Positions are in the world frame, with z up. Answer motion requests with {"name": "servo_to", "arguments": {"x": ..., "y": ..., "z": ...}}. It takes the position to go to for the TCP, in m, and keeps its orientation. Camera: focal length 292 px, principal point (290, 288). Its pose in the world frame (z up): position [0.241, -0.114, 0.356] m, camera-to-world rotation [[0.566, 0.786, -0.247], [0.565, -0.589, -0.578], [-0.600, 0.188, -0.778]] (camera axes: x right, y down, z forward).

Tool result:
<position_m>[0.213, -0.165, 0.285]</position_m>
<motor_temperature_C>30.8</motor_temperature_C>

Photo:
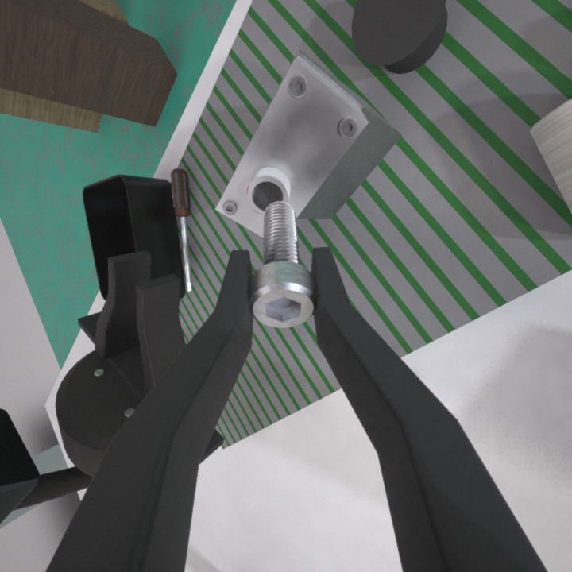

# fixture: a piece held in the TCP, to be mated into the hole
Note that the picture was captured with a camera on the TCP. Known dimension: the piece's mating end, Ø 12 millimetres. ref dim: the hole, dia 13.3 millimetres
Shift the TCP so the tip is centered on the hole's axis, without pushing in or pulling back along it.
{"name": "servo_to", "arguments": {"x": 0.209, "y": -0.169, "z": 0.289}}
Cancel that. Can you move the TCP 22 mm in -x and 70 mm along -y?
{"name": "servo_to", "arguments": {"x": 0.191, "y": -0.235, "z": 0.285}}
